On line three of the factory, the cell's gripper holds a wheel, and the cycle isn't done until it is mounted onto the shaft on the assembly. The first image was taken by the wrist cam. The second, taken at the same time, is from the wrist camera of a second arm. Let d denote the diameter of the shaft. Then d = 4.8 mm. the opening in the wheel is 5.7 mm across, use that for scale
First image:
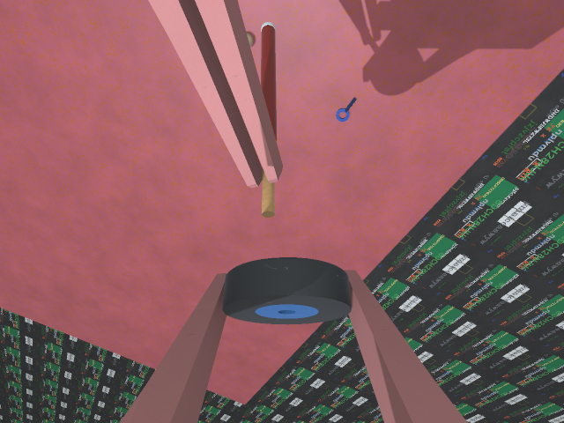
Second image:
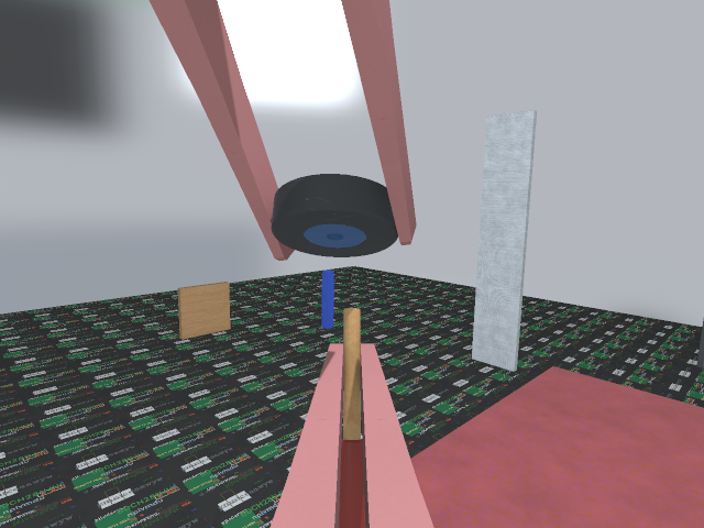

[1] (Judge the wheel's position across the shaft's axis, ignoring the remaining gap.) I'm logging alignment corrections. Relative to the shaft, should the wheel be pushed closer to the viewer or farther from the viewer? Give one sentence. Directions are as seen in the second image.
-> It should be pushed closer to the viewer.
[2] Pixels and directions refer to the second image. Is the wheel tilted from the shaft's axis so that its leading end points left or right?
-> Left
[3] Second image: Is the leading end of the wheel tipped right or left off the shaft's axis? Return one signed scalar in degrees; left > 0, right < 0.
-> 2
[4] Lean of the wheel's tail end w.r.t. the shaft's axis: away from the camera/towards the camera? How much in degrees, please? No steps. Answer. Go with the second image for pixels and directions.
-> 1 degree away
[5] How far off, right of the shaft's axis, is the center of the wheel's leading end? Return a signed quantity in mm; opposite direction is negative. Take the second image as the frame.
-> -5
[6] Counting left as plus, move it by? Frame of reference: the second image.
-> -5 mm
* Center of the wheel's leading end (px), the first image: (286, 278)
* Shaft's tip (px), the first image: (268, 214)
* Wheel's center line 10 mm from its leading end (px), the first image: (286, 308)
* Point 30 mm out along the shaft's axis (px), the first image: (268, 294)
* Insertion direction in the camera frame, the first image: [-0.02, -0.86, 0.50]
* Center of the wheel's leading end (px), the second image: (335, 236)
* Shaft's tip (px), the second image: (352, 309)
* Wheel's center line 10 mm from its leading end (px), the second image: (336, 208)
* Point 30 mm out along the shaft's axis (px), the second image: (352, 216)
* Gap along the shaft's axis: 24 mm
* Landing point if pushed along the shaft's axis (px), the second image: (334, 311)
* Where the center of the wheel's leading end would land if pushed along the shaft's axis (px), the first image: (285, 215)
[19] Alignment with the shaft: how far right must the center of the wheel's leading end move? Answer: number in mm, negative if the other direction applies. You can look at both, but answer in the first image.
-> -6
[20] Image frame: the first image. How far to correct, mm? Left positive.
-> 6 mm
